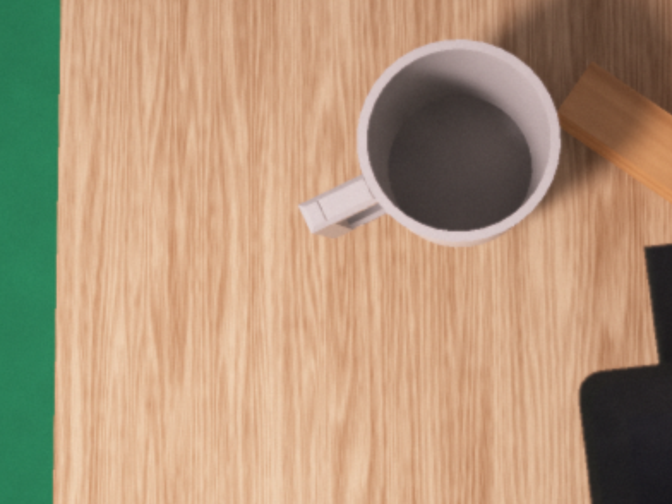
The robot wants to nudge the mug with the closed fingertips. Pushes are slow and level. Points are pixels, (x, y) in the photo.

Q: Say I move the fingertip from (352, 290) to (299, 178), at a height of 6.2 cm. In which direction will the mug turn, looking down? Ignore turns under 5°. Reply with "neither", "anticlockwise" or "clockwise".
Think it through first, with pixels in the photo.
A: In the photo, it goes mostly up.
The center of mass is at (446, 164). Projected to the push's height, it's at (445, 158).
The push's line passes left of the center of mass.
Pushing up, left of the center of mass, turns it clockwise.
Answer: clockwise
